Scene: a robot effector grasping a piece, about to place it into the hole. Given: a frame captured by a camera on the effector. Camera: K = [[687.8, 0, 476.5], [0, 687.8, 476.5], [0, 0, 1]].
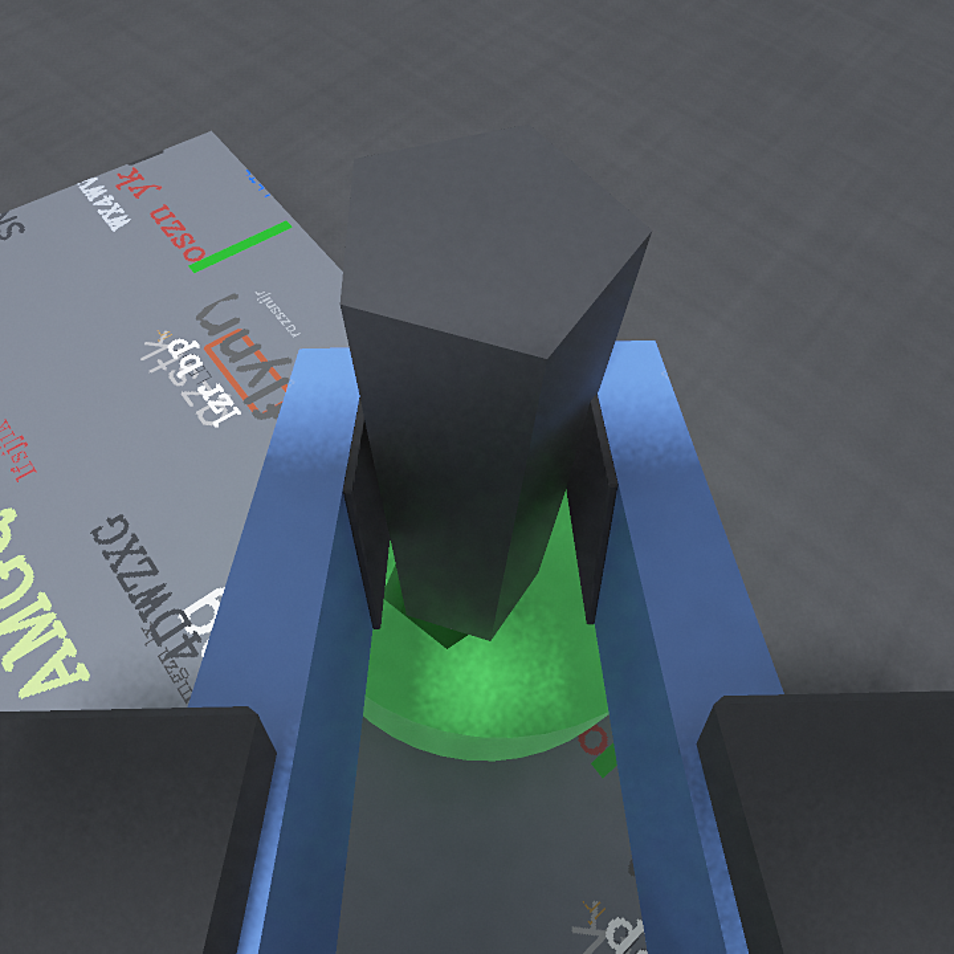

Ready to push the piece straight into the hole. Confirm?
No. Roll the piece 21 degrees clockwise, as seen from its top. Move the piece 2.5 mm to the left and 2.1 mm further from the camera. Then slide it straight in.
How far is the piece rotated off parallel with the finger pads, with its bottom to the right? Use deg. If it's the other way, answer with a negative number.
-3
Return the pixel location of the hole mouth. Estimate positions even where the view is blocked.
(450, 578)
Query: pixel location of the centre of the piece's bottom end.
(466, 573)
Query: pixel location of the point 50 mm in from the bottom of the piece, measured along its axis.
(476, 390)
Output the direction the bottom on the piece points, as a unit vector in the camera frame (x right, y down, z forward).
[-0.03, 0.46, 0.89]
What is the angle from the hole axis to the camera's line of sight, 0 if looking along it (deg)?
20 degrees
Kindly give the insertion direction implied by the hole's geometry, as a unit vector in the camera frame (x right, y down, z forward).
[-0.06, 0.47, 0.88]
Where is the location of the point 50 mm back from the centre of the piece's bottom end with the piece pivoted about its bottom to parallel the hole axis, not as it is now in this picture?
(493, 381)
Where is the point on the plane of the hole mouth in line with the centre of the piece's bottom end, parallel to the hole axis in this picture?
(463, 592)
